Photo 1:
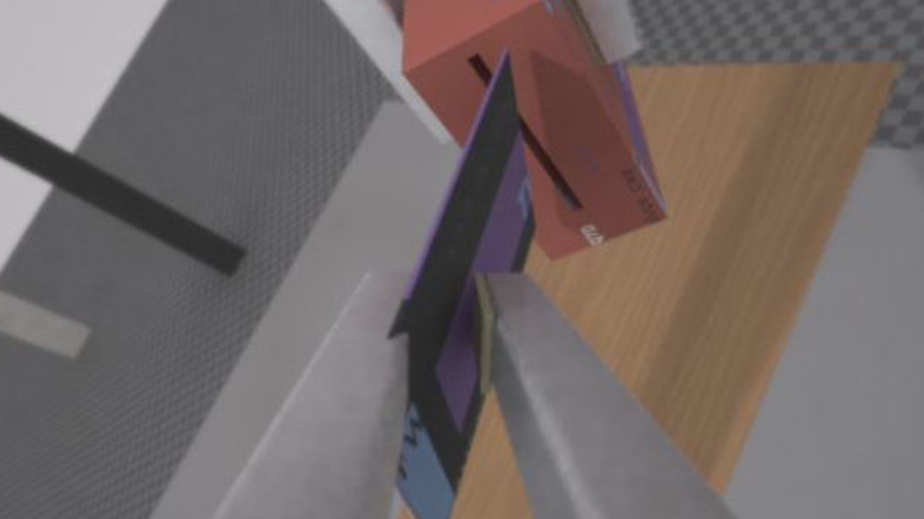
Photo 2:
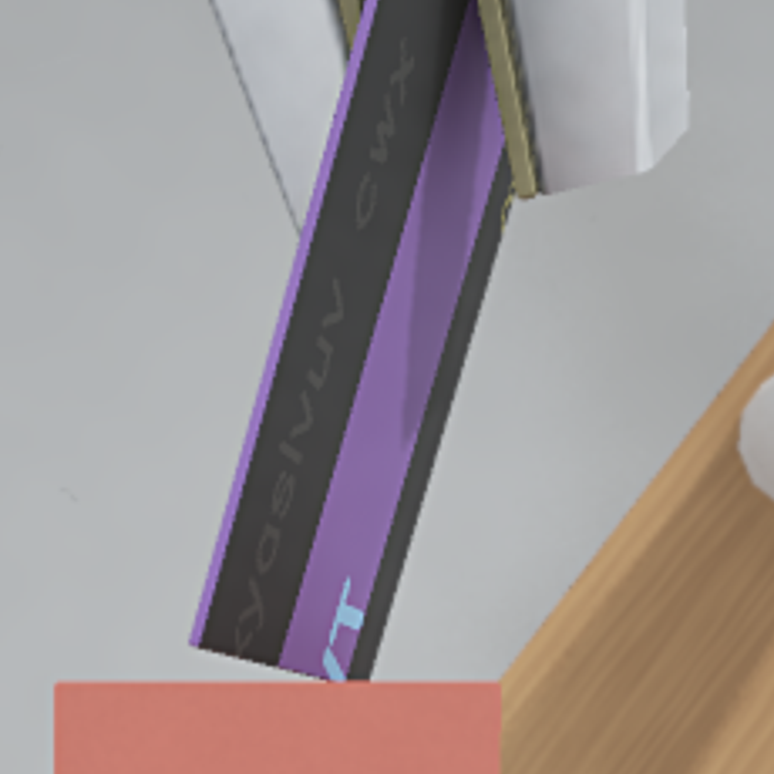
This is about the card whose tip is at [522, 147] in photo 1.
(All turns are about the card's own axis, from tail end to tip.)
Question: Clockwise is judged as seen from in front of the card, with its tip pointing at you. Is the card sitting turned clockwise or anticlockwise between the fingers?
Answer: clockwise

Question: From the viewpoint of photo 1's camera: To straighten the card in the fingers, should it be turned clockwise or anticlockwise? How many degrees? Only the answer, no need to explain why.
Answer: 14° clockwise
